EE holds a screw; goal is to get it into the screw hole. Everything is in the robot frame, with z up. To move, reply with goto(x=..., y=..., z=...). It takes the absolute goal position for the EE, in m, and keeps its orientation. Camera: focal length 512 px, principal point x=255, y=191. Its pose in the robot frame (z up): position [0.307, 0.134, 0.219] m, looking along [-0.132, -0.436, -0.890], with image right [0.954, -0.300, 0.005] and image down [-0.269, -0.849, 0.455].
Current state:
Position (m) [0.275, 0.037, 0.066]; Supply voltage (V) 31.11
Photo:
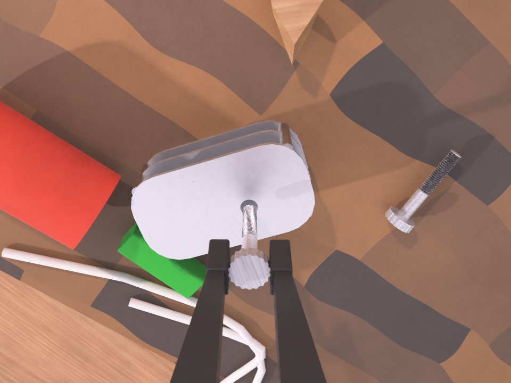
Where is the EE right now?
[0.275, 0.037, 0.066]

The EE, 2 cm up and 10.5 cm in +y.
goto(x=0.275, y=0.142, z=0.086)
